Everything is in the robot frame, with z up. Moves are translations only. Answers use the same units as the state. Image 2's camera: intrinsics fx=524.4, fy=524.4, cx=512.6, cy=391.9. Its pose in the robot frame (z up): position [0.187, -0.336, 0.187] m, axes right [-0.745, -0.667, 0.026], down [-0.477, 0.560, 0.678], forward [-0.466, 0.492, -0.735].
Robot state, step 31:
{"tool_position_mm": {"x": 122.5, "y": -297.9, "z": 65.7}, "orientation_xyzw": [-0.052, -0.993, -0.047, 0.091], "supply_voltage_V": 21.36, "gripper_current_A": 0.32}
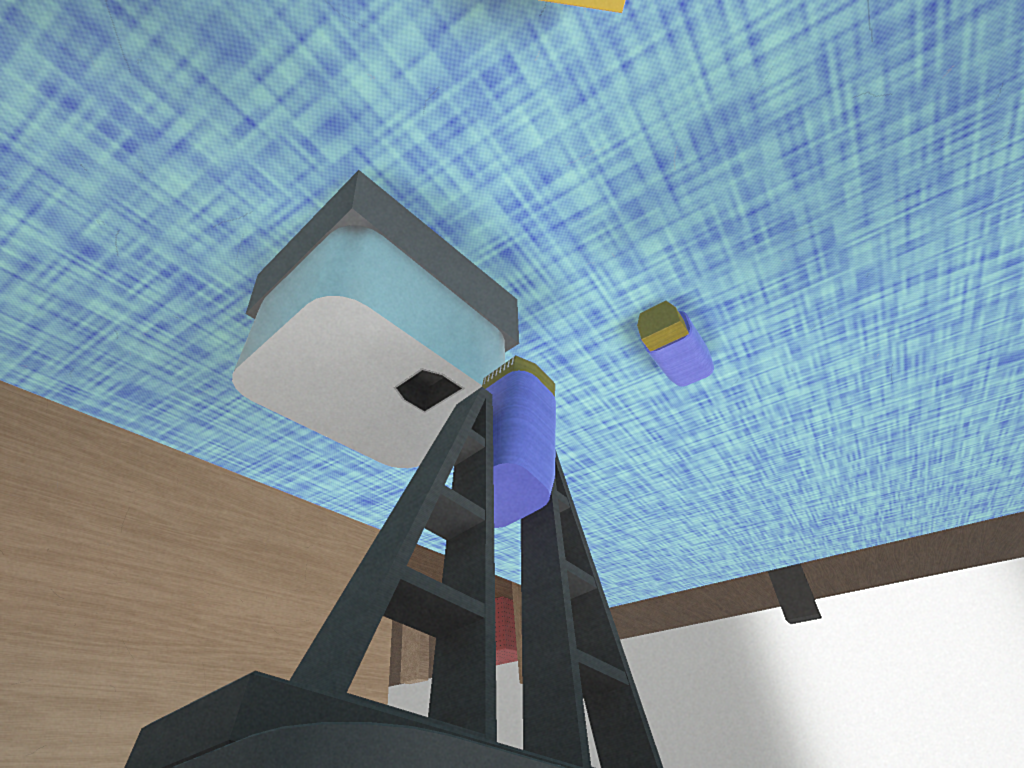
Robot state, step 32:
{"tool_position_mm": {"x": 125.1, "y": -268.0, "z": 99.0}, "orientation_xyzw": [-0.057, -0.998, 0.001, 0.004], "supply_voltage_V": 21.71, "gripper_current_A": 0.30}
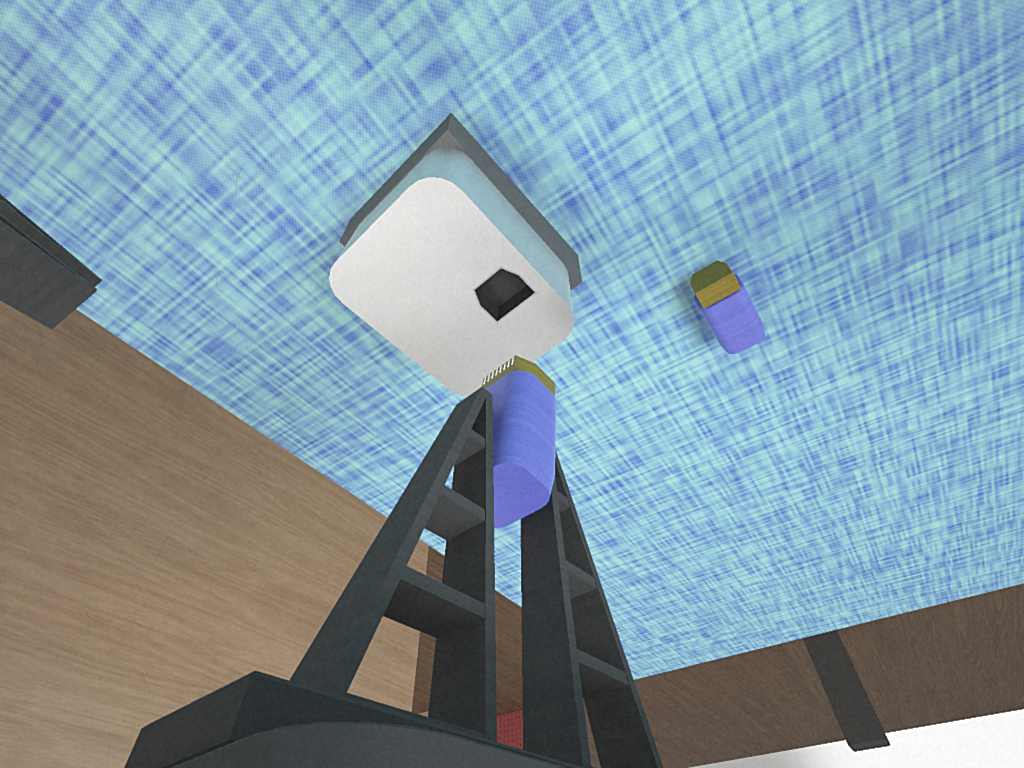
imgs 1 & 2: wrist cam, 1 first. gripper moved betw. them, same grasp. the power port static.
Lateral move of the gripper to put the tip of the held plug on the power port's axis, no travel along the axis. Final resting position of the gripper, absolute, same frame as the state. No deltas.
{"x": 131.4, "y": -266.9, "z": 98.6}
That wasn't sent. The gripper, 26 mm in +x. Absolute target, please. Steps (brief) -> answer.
Now at {"x": 125.1, "y": -268.0, "z": 99.0}
Move by {"x": 26.0, "y": 0.0, "z": 0.0}
x: 125.1 + 26.0 = 151.1
y: -268.0 + 0.0 = -268.0
z: 99.0 + 0.0 = 99.0
Answer: {"x": 151.1, "y": -268.0, "z": 99.0}
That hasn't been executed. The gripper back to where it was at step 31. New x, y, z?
{"x": 122.5, "y": -297.9, "z": 65.7}
